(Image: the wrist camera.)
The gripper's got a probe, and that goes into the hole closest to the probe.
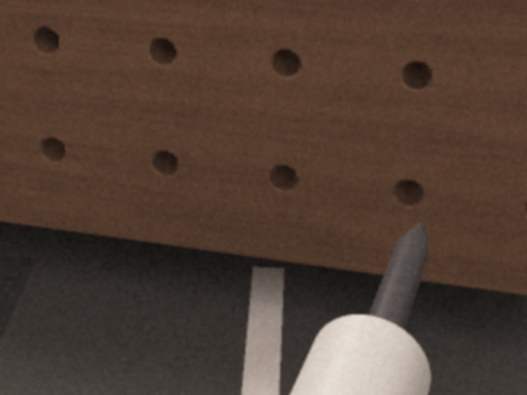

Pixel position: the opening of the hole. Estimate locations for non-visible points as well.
(416, 76)
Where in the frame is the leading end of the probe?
(421, 224)
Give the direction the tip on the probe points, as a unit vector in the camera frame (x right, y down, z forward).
[0.34, -0.32, 0.88]
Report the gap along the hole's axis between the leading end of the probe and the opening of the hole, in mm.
49.6 mm
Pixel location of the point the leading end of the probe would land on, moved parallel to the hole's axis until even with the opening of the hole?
(441, 80)
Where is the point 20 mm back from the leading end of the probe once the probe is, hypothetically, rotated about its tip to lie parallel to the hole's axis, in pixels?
(408, 314)
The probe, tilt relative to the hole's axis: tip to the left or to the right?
Right
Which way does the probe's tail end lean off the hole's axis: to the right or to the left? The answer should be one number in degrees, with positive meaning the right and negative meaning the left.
-6
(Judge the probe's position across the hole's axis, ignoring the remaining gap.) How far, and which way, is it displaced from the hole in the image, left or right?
4.5 mm right
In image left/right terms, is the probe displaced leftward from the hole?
No
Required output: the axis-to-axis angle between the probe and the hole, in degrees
6 degrees
